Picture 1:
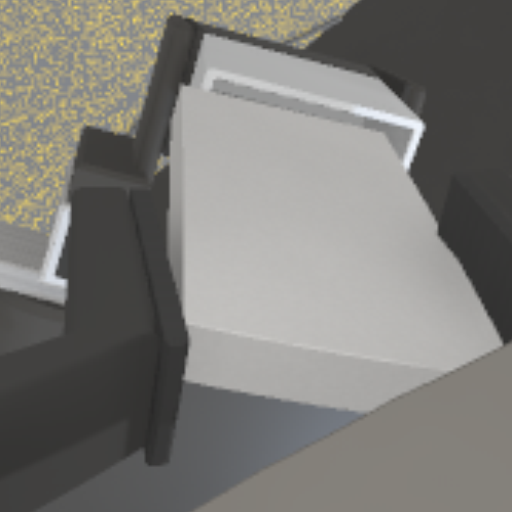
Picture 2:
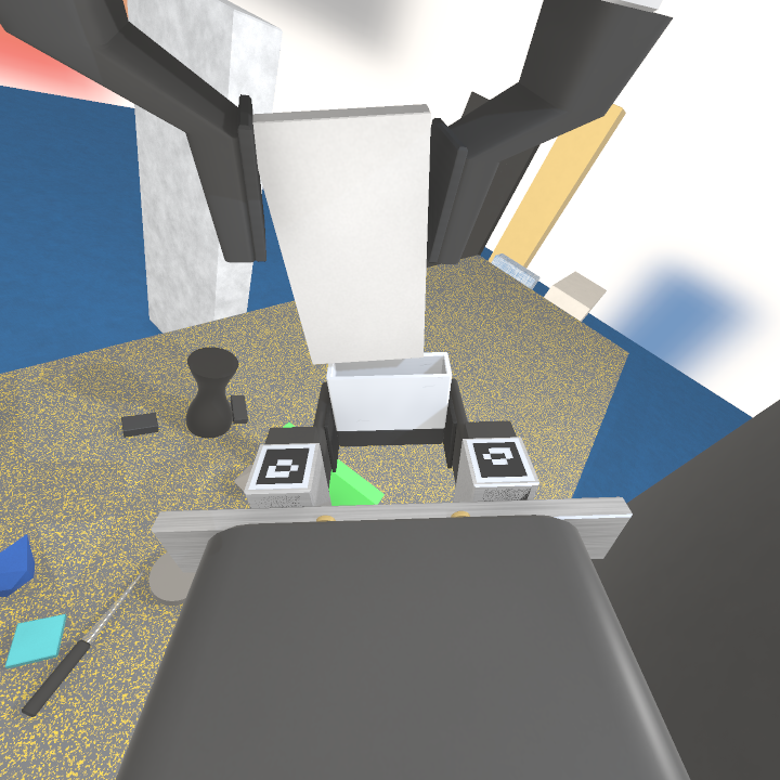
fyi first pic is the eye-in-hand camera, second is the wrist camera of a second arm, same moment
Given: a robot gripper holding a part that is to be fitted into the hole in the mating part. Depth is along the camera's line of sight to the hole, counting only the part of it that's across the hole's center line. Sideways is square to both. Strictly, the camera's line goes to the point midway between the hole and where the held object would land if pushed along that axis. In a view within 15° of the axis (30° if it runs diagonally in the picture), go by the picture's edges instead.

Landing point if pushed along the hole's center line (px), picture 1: (274, 118)
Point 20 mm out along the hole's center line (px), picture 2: (387, 314)
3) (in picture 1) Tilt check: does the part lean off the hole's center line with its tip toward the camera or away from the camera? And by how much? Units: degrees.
Toward, 1.0°
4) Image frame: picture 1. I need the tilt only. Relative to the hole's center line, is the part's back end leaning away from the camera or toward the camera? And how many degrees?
Away, 1.0°
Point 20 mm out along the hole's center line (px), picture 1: (335, 174)
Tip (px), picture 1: (279, 127)
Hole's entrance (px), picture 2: (389, 365)
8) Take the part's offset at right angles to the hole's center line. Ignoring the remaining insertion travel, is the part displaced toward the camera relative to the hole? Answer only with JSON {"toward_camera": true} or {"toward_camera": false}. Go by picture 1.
{"toward_camera": true}
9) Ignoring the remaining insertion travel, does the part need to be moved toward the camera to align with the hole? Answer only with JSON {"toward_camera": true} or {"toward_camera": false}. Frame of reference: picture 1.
{"toward_camera": false}
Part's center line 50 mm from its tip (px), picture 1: (329, 301)
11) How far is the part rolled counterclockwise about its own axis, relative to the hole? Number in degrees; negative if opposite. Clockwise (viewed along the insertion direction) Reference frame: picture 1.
1.3
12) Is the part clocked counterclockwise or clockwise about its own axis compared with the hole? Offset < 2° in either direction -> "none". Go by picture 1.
none
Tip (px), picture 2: (368, 354)
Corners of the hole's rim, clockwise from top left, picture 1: (214, 78), (414, 129), (397, 175), (199, 127)
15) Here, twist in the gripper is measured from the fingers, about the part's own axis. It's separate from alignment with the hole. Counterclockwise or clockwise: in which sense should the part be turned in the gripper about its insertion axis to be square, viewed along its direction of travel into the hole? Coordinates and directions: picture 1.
Counterclockwise
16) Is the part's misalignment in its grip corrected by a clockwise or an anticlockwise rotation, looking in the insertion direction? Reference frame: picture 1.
Anticlockwise
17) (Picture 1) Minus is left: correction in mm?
4.4 mm
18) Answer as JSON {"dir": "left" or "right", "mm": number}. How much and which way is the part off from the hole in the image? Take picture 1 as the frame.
{"dir": "left", "mm": 4.4}
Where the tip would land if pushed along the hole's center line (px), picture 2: (369, 365)
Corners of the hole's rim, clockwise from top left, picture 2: (334, 358), (443, 355), (446, 373), (331, 376)
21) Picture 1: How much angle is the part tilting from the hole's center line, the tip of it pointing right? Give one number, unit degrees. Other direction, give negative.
3.2
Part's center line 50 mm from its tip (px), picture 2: (348, 189)
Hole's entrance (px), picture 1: (309, 129)
